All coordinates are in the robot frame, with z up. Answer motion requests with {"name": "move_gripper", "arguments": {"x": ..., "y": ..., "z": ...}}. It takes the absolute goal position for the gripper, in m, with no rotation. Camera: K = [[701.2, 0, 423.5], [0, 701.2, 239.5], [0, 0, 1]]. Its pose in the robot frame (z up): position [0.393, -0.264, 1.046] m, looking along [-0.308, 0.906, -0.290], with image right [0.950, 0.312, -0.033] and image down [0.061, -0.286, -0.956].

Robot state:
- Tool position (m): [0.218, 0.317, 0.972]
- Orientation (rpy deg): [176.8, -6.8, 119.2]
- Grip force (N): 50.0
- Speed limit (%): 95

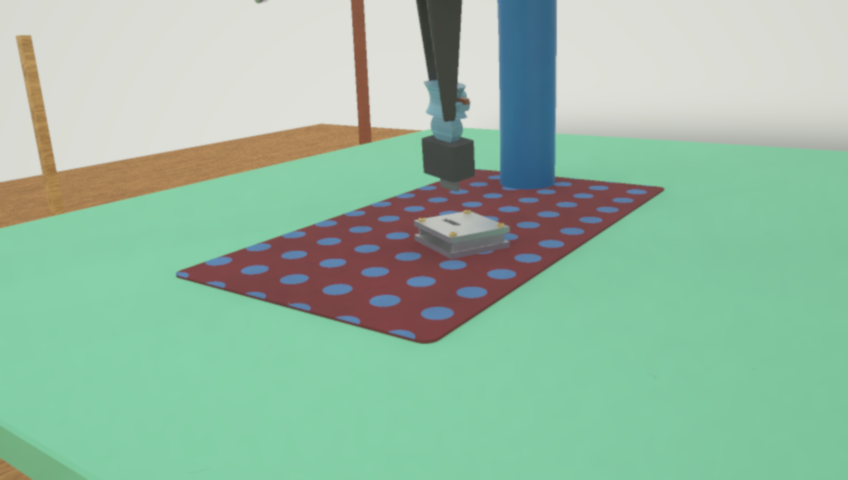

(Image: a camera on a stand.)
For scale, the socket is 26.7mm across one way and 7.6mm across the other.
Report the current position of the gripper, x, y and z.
[0.218, 0.317, 0.972]
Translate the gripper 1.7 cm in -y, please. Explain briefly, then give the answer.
Now at [0.218, 0.317, 0.972]
Move by [0.000, -0.017, 0.000]
x: 0.218 + 0.000 = 0.218
y: 0.317 - 0.017 = 0.300
z: 0.972 + 0.000 = 0.972
Answer: {"name": "move_gripper", "arguments": {"x": 0.218, "y": 0.300, "z": 0.972}}
